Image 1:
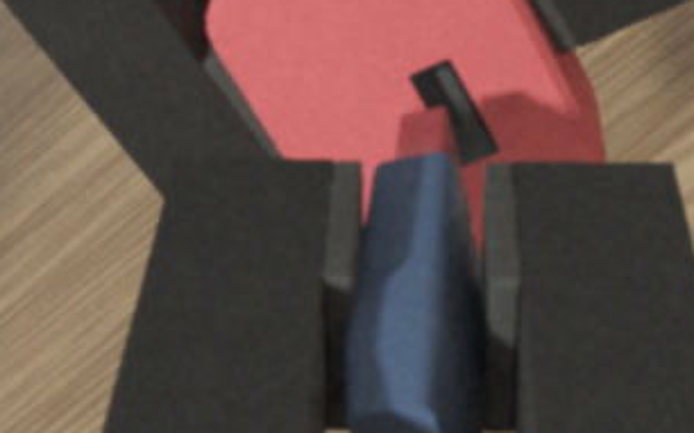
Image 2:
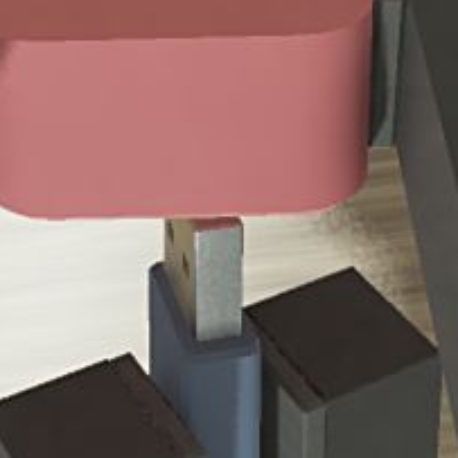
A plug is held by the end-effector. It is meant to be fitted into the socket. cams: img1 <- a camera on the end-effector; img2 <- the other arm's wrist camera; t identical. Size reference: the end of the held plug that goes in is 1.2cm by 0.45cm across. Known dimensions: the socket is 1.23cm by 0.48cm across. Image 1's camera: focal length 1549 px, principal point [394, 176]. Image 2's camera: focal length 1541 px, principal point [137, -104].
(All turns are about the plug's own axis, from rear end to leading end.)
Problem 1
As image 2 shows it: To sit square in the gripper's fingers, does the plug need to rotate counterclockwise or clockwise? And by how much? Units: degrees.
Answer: counterclockwise, 14°
